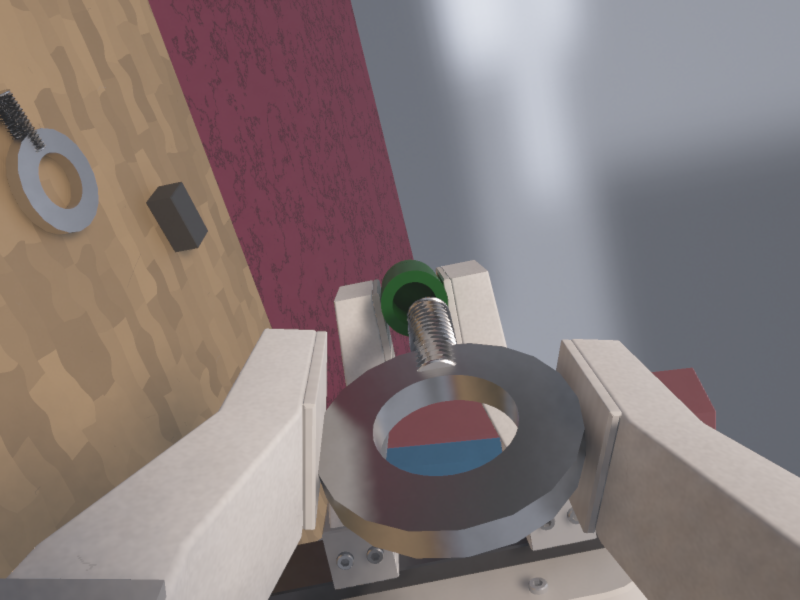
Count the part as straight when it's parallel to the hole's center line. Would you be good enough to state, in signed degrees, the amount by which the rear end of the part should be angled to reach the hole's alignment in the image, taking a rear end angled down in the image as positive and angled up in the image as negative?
-19°
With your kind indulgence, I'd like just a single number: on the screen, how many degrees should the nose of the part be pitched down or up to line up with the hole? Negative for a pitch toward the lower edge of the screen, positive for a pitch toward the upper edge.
-19°
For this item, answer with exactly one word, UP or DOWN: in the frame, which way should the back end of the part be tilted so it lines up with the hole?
UP
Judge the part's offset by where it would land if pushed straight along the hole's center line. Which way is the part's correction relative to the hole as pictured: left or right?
Left
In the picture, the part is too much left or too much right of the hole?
Too much right
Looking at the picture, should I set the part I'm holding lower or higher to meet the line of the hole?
higher
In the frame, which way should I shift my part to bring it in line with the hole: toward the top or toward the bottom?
top
